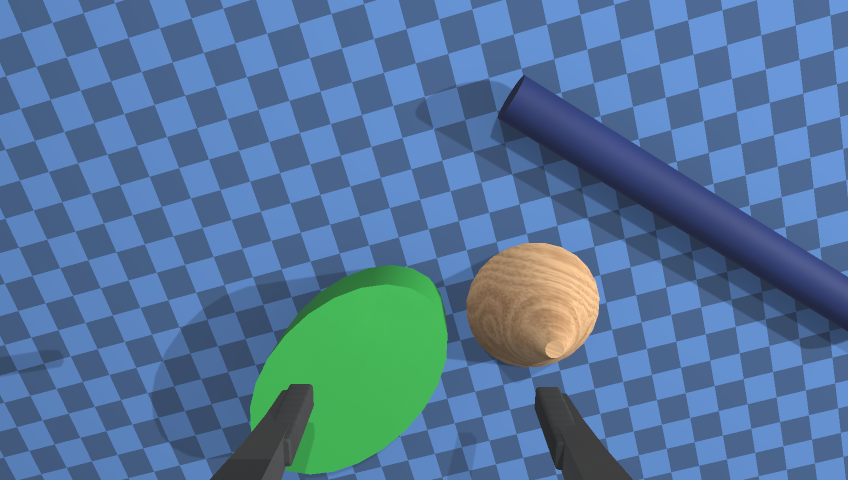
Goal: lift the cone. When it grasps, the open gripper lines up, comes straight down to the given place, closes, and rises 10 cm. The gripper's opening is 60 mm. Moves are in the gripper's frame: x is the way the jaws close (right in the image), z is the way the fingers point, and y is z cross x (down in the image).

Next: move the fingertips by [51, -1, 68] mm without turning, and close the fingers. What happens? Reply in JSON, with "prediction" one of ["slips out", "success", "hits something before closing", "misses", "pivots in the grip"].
{"prediction": "slips out"}

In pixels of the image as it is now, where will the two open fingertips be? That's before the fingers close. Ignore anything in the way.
[477, 304] and [631, 306]

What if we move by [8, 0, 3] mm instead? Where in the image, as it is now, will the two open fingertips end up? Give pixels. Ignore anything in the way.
[344, 390] and [560, 392]

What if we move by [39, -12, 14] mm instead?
[455, 335] and [662, 337]
